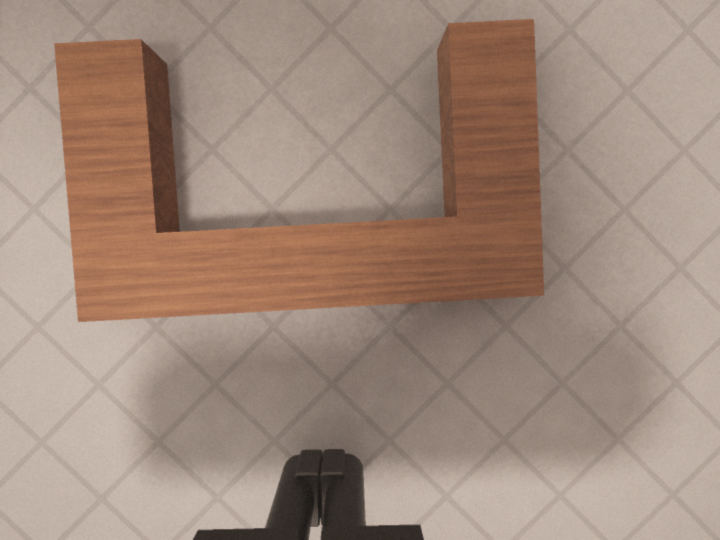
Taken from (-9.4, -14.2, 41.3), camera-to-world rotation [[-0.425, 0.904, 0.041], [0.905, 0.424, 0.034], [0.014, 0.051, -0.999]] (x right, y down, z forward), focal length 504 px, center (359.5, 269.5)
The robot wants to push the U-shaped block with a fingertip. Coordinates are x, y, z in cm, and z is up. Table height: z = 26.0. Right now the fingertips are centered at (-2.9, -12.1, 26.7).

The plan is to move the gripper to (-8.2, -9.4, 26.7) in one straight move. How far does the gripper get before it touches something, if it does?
All the way
